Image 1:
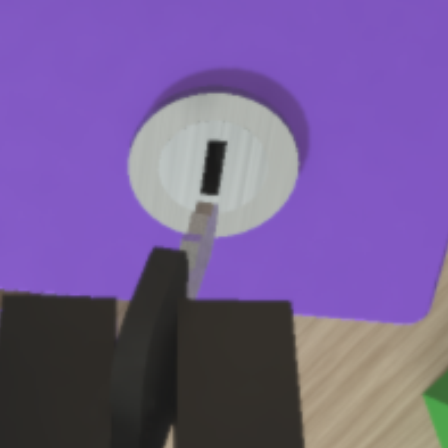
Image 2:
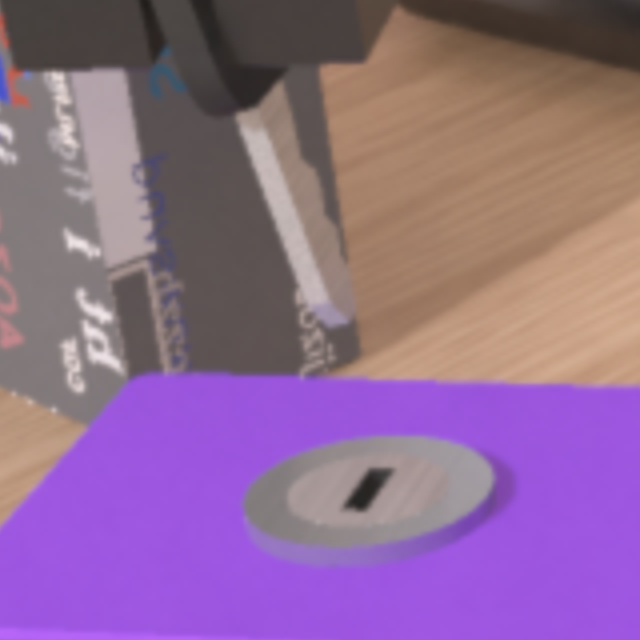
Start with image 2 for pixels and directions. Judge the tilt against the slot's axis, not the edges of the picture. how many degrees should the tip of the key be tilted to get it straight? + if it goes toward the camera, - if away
-6°
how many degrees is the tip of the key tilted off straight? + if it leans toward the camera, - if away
+6°
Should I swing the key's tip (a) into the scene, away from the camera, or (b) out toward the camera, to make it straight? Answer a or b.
a
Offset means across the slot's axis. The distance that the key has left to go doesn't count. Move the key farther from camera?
No
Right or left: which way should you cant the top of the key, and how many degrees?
Right, 11 degrees
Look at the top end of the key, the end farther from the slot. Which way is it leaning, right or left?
Left
